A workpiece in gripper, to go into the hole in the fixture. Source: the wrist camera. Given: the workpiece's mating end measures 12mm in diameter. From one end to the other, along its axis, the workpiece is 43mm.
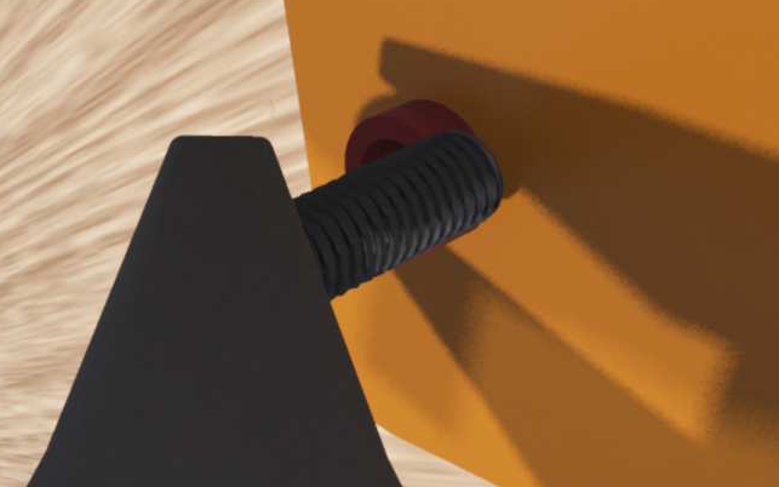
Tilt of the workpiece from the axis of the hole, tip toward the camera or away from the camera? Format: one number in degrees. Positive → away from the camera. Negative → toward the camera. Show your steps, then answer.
If it were straight, the workpiece would be seen about 46° from end-on
It's seen about 46° from end-on
Its back end leans 46 - 46 = 0°
Answer: 0

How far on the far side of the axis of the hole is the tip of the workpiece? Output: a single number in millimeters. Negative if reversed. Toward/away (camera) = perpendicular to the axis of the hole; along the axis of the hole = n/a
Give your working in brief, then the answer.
Tip at [465, 174], hole at [395, 186]
Gap along the axis ≈ 0.2 mm
Pushed straight in, it lands at [466, 173]
Its miss has a component of 69.2 px toward the camera
Scale that way ≈ 5.47 px/mm
Offset = 69.2 / 5.47 = 12.7 mm
Answer: -12.7

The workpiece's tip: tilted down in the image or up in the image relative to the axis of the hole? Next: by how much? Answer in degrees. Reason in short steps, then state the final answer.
Tip at [465, 174]
20 mm back along its center line: [345, 232]
If it were straight, that would be at [343, 231]
The difference has a component of 2.1 px down in the image
At about 9.19 px/mm, that's 2.1 / 9.19 = 0.2 mm
Its back end leans asin(0.2 / 20) = 1° that way, so its tip points up in the image
Answer: 1 degree up
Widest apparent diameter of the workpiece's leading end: 97 px
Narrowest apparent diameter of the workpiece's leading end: 68 px
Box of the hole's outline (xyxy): [360, 138, 433, 232]
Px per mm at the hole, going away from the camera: 5.0
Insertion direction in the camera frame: [0.80, -0.31, 0.52]
